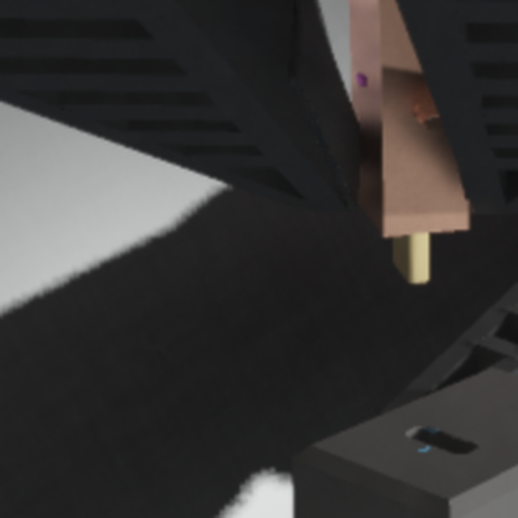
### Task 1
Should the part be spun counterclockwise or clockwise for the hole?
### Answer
Counterclockwise
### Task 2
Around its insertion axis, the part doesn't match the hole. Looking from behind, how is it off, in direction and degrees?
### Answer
Clockwise by 33°
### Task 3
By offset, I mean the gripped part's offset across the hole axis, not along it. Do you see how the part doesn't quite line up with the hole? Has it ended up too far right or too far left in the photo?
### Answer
It's ended up too far left.
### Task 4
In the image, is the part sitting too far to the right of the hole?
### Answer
No
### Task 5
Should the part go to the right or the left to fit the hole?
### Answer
It should go to the right.
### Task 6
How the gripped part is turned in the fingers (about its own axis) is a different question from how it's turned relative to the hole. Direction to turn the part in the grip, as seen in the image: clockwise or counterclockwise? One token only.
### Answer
clockwise
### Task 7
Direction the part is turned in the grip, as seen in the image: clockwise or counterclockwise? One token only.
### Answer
counterclockwise
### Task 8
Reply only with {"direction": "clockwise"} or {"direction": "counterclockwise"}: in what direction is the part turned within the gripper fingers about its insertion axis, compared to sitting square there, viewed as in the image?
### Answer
{"direction": "counterclockwise"}
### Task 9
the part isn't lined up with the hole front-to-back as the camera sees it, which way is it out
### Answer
forward, toward the camera
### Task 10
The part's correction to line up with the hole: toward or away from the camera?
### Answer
Away
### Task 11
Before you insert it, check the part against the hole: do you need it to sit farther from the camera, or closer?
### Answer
Farther
